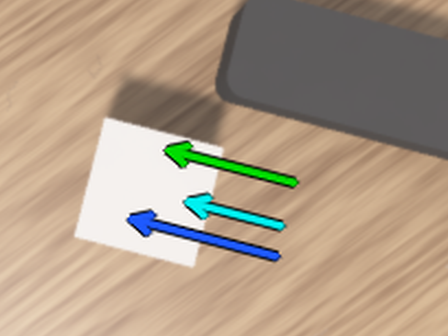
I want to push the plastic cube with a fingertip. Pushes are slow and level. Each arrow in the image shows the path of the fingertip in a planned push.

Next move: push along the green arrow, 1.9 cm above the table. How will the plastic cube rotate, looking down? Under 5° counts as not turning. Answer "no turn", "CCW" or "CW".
CCW
